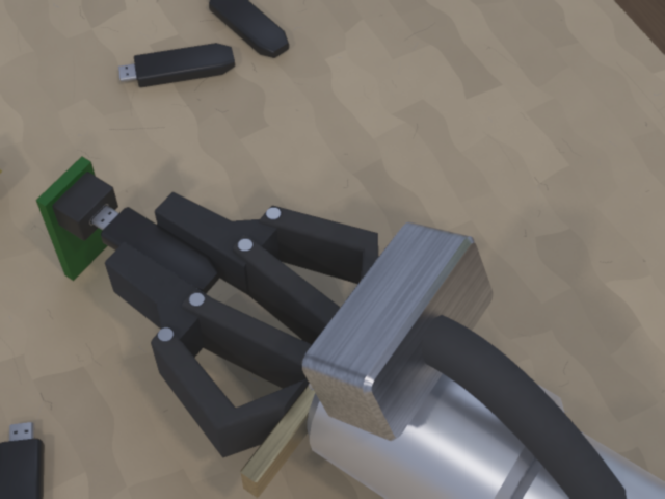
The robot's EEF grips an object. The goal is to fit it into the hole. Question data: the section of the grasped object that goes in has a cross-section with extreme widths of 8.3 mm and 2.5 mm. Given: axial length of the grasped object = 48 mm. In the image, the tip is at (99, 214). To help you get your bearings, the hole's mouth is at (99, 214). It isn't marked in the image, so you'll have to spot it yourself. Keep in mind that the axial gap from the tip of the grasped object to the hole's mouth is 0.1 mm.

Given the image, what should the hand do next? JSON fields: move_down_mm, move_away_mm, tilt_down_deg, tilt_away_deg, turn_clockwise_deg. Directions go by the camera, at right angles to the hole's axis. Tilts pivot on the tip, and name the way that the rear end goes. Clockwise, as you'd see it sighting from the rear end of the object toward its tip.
{"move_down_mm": 0.1, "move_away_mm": 0.1, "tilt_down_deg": 0, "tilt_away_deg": 0, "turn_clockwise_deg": 0}

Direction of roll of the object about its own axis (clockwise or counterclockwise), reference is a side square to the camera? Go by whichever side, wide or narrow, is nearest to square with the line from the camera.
clockwise
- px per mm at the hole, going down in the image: 3.0
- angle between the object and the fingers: 0 degrees
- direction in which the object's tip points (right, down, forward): [-0.82, -0.48, 0.30]
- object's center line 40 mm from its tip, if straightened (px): (191, 272)
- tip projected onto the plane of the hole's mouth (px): (99, 214)
